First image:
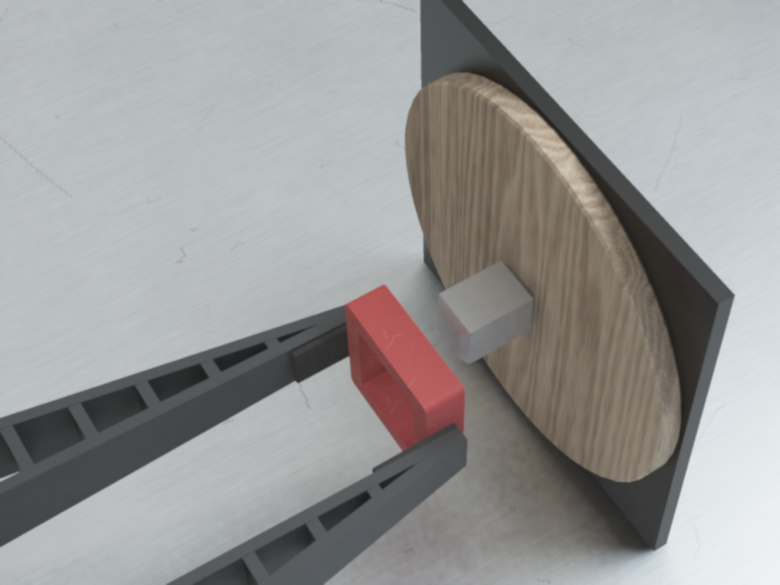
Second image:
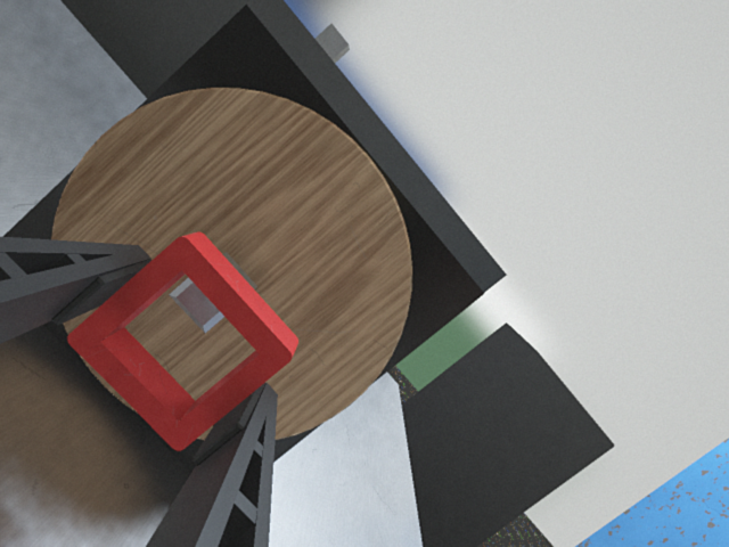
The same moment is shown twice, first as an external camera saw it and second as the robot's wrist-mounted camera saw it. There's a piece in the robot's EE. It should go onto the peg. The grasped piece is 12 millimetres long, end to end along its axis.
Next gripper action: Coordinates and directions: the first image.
Move the piece 7 mm toward the top of the picture. Then guide it straight on.
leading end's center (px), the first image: (424, 373)
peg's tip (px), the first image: (447, 332)
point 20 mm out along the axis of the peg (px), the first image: (384, 367)
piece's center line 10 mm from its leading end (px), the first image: (391, 391)
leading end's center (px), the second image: (196, 333)
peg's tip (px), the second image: (203, 299)
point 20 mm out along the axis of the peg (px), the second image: (176, 318)
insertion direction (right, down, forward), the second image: [0.00, -0.18, 0.98]
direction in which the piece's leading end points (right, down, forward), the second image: [0.00, -0.18, 0.98]
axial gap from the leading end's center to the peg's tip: 11 mm
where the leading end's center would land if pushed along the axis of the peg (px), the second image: (210, 321)
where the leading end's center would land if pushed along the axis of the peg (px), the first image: (459, 354)
